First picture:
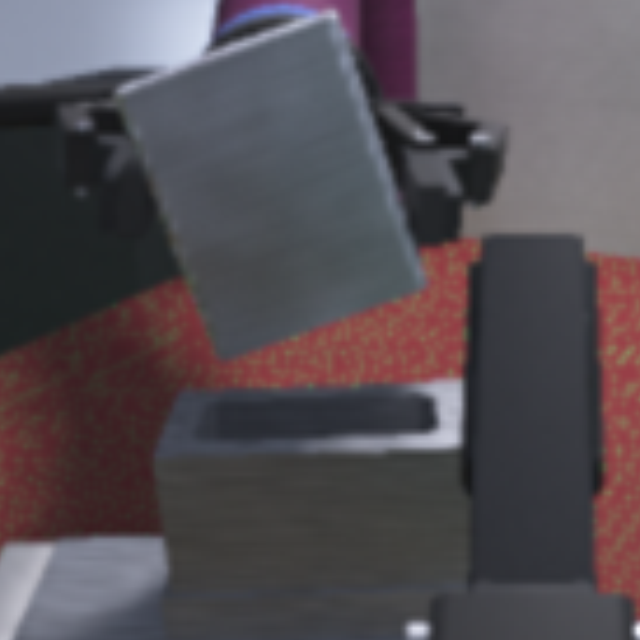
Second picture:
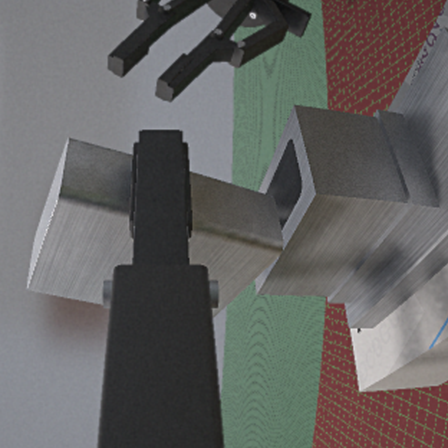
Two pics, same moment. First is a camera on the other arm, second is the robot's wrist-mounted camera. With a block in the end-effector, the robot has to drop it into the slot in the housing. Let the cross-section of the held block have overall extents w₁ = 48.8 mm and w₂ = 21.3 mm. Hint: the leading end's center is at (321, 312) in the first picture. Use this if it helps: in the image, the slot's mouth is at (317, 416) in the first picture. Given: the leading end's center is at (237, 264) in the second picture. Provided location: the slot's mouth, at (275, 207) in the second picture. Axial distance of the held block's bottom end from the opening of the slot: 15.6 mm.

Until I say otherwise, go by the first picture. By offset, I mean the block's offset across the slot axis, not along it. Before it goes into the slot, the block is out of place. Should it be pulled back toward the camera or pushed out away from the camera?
Pulled back
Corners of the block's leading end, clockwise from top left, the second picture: (273, 191), (285, 250), (204, 326), (201, 274)

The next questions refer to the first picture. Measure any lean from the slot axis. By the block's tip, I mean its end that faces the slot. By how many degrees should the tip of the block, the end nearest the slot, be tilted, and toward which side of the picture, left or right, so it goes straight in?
17° to the left

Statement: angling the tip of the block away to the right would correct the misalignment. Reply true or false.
false
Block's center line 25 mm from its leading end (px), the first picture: (283, 208)
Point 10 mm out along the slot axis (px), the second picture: (247, 205)
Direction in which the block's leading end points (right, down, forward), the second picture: [0.92, 0.21, 0.32]
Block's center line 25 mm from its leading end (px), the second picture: (165, 247)
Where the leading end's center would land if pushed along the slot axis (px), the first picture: (324, 377)

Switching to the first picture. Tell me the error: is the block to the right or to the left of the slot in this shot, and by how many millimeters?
To the right, 2.1 millimeters

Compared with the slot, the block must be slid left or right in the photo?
Left
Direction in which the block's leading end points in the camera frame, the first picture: [0.28, 0.87, 0.41]
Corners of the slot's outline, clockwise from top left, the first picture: (205, 400), (435, 392), (440, 434), (191, 442)
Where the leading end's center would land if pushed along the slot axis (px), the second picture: (283, 266)
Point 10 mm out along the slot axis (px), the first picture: (314, 371)
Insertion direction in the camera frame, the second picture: [1.00, 0.05, 0.08]

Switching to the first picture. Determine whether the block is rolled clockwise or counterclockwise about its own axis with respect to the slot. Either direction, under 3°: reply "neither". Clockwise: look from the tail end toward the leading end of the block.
Counterclockwise

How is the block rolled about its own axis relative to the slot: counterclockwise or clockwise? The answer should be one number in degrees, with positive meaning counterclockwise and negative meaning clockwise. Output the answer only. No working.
+5
